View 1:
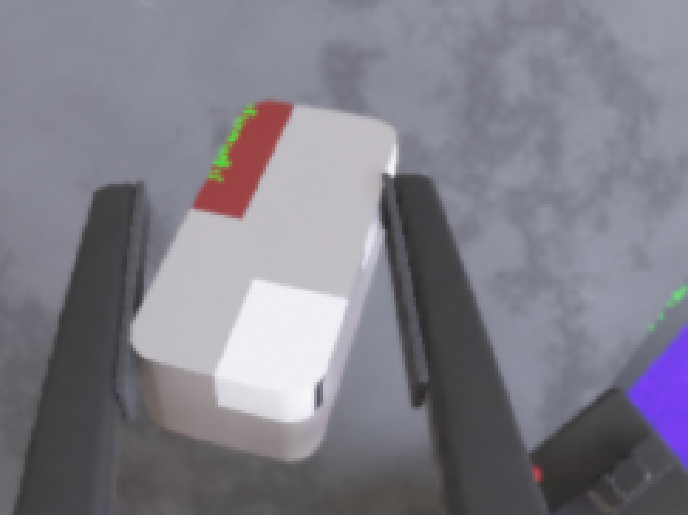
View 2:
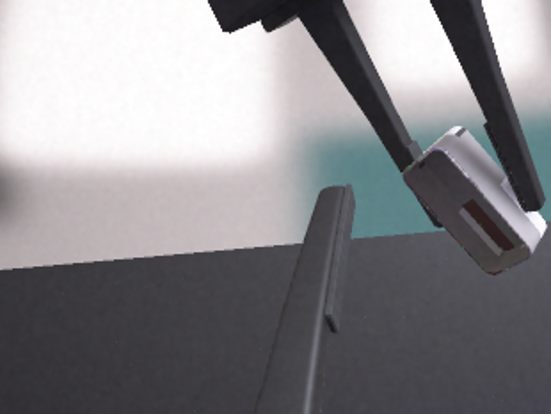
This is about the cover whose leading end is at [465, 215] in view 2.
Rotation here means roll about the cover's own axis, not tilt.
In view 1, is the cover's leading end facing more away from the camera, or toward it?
Away
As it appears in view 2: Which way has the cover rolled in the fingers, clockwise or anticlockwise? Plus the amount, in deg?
Anticlockwise, 19°
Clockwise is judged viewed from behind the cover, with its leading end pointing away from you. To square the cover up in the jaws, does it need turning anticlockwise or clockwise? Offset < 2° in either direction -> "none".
Anticlockwise
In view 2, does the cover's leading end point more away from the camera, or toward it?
Toward
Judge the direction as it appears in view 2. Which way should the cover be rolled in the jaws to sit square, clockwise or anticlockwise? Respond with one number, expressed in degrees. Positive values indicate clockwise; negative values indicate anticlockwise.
19
